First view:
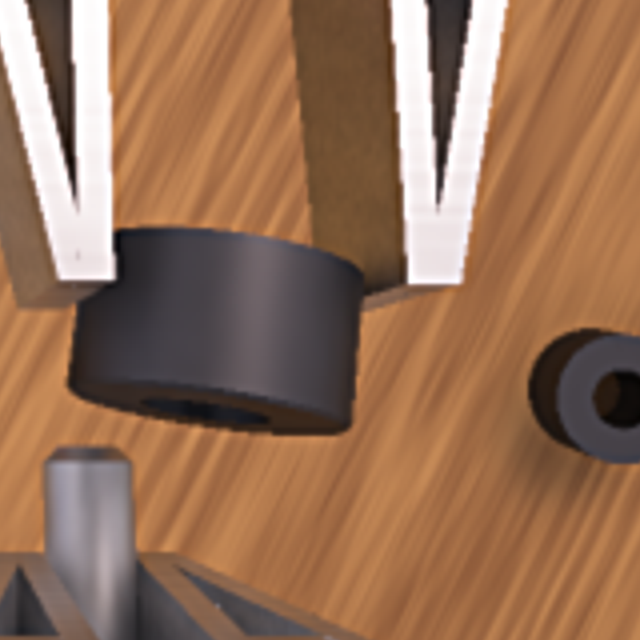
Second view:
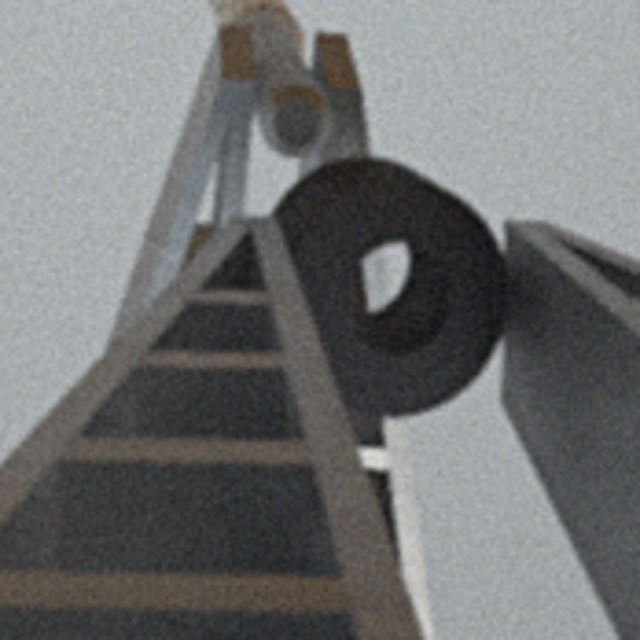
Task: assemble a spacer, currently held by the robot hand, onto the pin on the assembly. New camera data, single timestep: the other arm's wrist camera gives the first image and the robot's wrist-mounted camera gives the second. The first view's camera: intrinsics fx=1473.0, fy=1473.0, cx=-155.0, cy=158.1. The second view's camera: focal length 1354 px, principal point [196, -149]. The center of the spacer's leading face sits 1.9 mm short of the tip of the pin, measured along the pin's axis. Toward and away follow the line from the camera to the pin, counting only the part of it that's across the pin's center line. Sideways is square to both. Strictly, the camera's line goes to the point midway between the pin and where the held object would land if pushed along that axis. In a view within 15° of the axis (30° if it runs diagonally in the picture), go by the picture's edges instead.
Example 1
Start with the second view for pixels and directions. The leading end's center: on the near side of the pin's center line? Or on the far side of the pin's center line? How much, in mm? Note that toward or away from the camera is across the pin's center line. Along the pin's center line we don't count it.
12.3 mm to the far side
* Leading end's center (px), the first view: [205, 411]
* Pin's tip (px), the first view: [86, 445]
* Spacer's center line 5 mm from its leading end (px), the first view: [213, 334]
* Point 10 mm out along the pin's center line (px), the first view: [81, 305]
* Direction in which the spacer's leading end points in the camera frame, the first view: [-0.17, 0.95, -0.26]
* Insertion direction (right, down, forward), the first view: [0.00, 0.98, -0.22]
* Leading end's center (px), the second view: [359, 263]
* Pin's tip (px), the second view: [297, 123]
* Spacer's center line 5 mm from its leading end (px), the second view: [379, 280]
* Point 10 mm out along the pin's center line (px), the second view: [308, 150]
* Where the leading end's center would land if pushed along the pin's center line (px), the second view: [356, 256]
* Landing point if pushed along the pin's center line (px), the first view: [206, 441]
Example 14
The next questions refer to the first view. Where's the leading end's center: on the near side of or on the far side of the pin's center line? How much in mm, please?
9.4 mm to the near side
